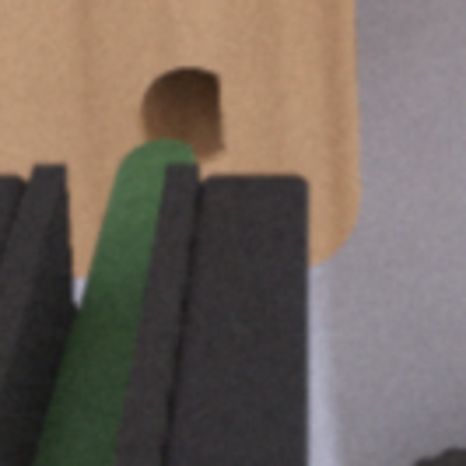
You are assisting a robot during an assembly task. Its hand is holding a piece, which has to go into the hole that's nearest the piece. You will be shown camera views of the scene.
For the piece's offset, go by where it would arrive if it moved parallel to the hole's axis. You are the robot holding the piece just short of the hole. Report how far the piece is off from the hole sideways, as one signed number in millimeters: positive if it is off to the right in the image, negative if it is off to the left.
-1 mm
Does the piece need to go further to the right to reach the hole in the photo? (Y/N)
Y
